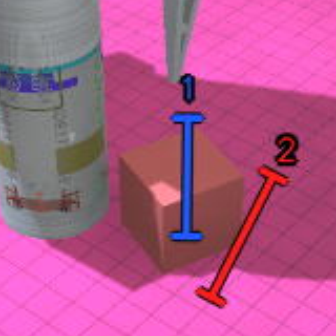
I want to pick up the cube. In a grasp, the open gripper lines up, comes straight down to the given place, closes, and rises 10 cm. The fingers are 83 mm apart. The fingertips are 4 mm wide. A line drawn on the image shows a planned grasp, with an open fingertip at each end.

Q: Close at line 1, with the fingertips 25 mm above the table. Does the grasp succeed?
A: Yes.
